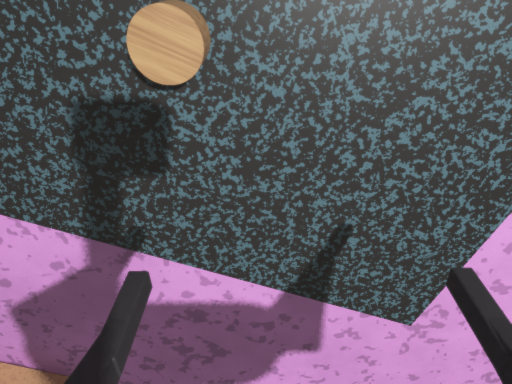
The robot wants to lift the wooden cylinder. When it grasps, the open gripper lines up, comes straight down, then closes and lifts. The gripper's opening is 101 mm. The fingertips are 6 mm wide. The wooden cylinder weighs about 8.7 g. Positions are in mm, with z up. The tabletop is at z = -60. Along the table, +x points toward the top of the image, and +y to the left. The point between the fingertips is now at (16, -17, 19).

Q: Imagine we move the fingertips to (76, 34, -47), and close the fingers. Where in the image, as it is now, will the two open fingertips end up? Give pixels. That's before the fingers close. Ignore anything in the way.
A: (50, 58) and (291, 51)

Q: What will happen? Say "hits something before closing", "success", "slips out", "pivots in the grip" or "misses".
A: success

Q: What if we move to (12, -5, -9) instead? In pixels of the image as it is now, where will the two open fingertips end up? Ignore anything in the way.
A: (140, 236) and (384, 233)

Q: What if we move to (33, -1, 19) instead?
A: (92, 239) and (409, 235)

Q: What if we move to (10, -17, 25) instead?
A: (149, 302) and (450, 299)

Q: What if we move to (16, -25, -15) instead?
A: (190, 221) and (430, 218)

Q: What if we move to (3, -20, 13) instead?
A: (166, 291) and (437, 289)
